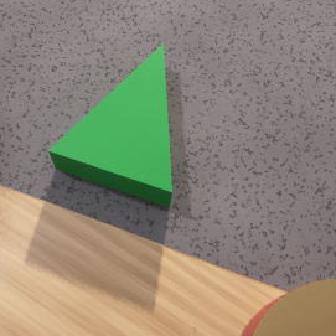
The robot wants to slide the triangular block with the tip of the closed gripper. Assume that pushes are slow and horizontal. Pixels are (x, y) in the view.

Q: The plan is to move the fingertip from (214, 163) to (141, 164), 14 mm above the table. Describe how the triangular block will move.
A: It slides, and turns clockwise by about 30° (seen from above).
